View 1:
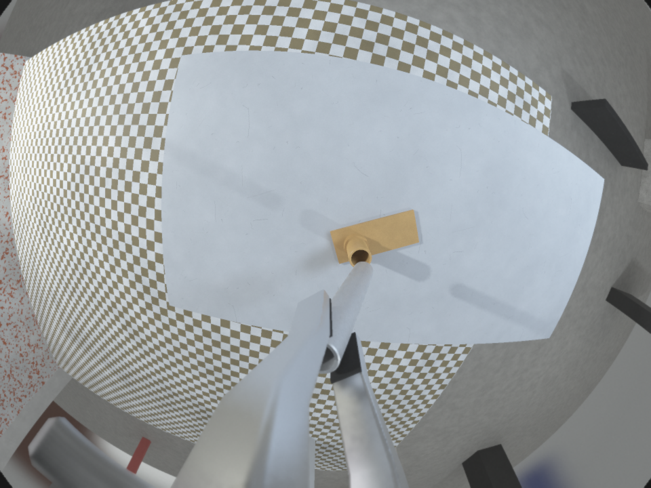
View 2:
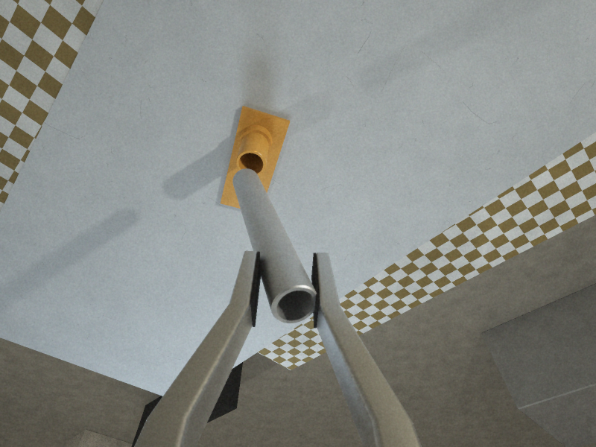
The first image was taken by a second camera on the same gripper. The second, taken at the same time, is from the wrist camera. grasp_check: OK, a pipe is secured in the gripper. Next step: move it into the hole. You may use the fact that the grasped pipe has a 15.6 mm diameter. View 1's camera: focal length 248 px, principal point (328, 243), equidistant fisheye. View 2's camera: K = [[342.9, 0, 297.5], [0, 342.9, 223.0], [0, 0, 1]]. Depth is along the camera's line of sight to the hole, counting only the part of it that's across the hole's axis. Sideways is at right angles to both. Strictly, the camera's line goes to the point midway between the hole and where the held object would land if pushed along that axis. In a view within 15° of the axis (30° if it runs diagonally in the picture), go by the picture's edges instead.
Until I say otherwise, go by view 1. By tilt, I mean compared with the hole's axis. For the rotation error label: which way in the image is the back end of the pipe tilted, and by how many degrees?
Left, 12°

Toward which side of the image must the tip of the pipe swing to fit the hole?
Left

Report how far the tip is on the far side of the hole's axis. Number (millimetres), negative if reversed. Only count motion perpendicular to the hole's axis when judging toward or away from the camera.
+1

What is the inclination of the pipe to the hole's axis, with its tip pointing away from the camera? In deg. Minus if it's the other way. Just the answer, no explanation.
+13

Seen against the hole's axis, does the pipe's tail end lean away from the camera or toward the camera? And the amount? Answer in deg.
13 degrees toward

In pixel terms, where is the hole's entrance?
(360, 258)

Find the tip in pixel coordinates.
(363, 271)

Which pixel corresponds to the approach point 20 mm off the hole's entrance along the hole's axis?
(363, 268)

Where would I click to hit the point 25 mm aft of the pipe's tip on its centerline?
(357, 281)

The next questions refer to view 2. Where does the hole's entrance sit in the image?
(250, 164)

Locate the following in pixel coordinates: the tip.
(246, 181)

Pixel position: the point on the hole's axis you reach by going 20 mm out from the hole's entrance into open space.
(247, 179)

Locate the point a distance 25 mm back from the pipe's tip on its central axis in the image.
(252, 198)

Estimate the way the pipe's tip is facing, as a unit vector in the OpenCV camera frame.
[-0.27, -0.46, 0.84]

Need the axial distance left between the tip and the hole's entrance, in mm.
24

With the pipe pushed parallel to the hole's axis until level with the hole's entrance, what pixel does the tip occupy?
(250, 161)

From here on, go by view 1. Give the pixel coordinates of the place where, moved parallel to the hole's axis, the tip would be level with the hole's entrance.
(359, 259)

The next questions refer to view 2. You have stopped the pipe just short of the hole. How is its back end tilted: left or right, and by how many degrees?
Right, 12°

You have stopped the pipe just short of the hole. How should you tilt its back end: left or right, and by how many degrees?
Left, 12°
